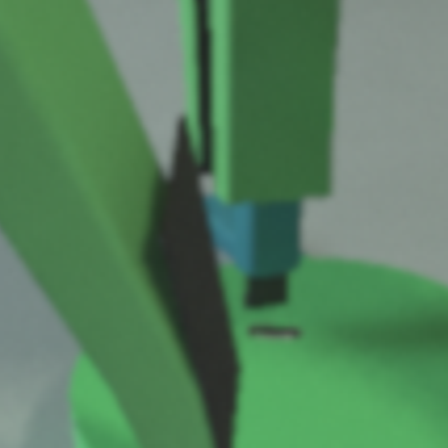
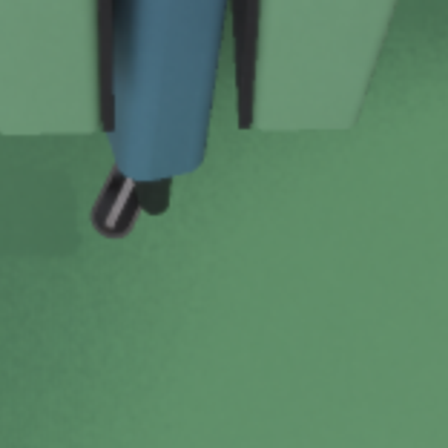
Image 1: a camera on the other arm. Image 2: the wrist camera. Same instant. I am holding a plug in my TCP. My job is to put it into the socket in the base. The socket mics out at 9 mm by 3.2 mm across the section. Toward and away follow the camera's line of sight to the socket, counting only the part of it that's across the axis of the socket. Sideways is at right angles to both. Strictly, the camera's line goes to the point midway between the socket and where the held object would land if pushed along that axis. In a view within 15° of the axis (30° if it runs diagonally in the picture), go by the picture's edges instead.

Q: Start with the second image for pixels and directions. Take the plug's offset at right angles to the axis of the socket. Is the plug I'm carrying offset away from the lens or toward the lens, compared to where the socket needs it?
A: It's offset toward the lens.
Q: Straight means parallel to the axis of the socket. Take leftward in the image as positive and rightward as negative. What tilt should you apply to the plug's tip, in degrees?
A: 11°
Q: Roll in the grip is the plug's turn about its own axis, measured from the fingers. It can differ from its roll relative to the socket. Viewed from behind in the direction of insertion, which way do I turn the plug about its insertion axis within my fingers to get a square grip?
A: Clockwise
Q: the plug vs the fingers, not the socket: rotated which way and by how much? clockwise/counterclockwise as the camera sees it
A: counterclockwise, 14°
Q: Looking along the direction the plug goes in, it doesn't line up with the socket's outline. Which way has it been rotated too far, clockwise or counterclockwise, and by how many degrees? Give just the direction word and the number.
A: counterclockwise 38
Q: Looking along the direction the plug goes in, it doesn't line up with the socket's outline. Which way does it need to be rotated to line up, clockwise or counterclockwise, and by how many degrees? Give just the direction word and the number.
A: clockwise 38
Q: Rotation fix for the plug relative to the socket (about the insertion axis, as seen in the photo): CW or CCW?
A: CW
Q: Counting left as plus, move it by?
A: 0.9 mm
